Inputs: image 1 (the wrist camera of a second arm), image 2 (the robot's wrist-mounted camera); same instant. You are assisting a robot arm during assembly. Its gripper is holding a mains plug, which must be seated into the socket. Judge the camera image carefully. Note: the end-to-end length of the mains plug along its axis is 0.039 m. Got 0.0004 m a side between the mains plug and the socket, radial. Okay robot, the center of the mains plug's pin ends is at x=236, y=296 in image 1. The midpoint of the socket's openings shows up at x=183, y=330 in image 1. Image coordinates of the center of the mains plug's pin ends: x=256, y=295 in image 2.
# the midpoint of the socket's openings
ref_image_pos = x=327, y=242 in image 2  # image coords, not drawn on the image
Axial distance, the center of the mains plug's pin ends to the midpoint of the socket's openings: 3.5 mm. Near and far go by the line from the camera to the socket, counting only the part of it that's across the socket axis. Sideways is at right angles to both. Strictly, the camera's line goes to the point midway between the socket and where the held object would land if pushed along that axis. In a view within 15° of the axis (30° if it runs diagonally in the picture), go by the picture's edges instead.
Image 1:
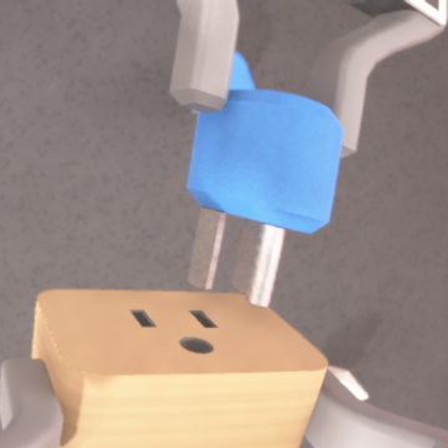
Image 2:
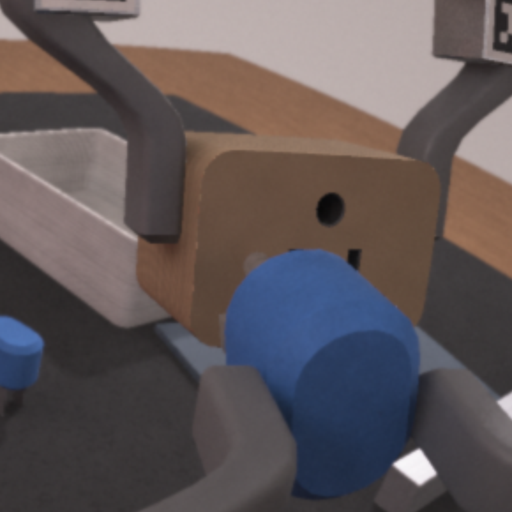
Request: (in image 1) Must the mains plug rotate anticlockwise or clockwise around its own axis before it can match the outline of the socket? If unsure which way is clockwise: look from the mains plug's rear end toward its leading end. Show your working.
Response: Across its leading end, its midline runs from x=211, y=293 to x=260, y=298
Matched to the socket, that would run from x=207, y=291 to x=264, y=300
So it's rolled about 12° anticlockwise
Answer: Clockwise

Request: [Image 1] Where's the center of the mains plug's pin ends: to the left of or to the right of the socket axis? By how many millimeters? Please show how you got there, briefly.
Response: Leading end at x=236, y=296, socket at x=183, y=330
Gap along the axis ≈ 3.5 mm
Pushed straight in, it lands at x=233, y=312
Its miss has a component of 44.8 px to the right
Scale that way ≈ 5.1 px/mm
Offset = 44.8 / 5.1 = 8.8 mm
Answer: Right, 8.8 mm

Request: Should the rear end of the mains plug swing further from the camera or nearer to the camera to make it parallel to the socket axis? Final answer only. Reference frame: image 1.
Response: Nearer

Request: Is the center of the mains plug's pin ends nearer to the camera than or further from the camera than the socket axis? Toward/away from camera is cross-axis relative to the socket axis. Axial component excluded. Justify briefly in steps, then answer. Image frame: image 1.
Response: Image 1: leading end at x=236, y=296, socket at x=183, y=330
Image 2: leading end at x=256, y=295, socket at x=327, y=242
Let g be the gap along the axis, d the offset away from image 1's camera, and s the offset to the right in image 1
s ≈ 8.8 mm
In image 1 it looks 8.9 mm out along the axis: 0.92 g + 0.39 d - 0.02 s = 8.9
In image 2 it looks 13.3 mm across the axis (down is positive): 0.99 d - 0.17 s = 13.3
Solving: g = 3.5 mm, d = 14.9 mm
Answer: Further

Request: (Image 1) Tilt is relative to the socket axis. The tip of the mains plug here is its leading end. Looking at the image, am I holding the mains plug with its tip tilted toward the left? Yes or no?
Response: Yes

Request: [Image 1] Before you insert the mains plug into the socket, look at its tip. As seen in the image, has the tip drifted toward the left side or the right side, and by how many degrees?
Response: The left side, 2 degrees
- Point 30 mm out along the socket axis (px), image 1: x=209, y=163
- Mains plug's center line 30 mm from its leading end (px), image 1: x=265, y=146
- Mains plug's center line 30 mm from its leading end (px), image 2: x=325, y=383
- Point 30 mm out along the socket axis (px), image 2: x=428, y=290
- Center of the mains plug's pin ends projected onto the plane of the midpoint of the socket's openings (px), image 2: x=248, y=290

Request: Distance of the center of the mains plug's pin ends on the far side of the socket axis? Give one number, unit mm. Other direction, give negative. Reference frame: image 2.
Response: -10.0
